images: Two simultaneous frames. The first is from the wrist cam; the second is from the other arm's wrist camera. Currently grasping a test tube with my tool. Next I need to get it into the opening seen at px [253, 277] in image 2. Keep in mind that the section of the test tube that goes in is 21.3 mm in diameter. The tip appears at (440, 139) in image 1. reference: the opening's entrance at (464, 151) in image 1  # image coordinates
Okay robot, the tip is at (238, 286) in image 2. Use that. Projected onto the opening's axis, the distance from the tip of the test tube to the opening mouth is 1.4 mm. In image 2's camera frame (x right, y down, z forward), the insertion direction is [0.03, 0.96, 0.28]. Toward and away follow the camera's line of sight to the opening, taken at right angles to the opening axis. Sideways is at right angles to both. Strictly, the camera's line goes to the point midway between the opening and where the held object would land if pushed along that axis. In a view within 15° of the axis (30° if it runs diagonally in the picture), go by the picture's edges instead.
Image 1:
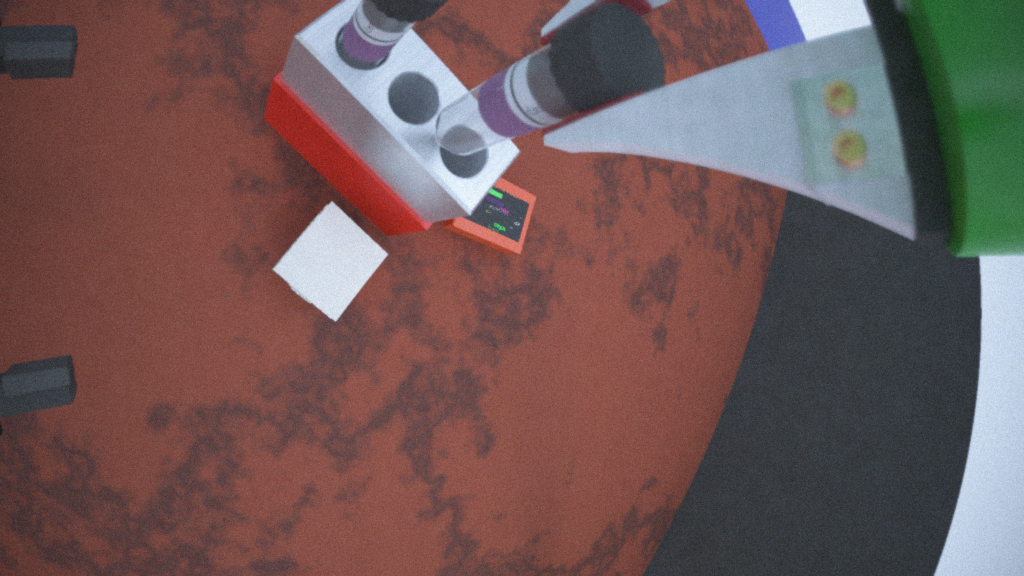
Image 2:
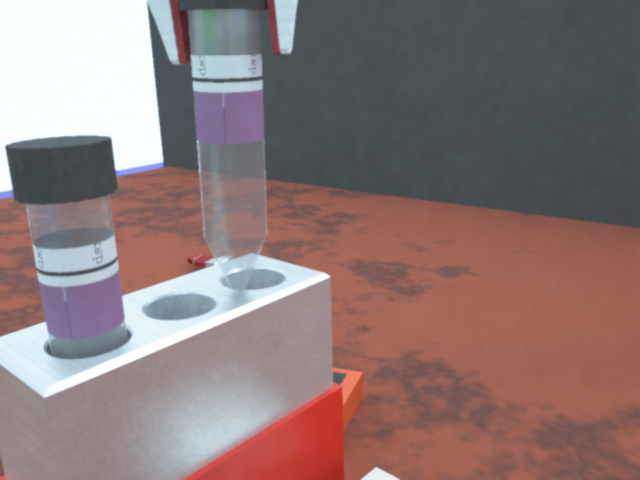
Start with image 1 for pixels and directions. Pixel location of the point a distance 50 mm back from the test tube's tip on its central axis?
(504, 107)

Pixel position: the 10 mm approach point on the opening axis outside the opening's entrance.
(476, 146)

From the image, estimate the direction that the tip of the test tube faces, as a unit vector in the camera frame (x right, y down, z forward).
[-0.55, -0.09, 0.83]

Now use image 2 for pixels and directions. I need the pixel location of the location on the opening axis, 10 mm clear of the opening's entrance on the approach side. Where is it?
(251, 251)

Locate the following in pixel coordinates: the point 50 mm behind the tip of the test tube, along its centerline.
(231, 142)

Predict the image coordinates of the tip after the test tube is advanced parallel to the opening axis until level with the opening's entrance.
(238, 290)

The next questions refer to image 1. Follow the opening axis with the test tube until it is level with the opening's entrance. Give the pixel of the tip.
(439, 140)

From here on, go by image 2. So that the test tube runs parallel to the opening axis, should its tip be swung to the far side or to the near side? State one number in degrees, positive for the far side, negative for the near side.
-3

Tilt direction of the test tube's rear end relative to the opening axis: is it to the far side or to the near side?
Near side

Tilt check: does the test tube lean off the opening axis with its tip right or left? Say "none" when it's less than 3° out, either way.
none

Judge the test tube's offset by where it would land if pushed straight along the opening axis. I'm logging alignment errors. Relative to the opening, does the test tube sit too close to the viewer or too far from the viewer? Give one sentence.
It sits too close to the viewer.

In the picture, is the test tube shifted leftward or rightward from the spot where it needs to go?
It's shifted leftward.

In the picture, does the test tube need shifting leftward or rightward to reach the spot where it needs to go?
It needs shifting rightward.
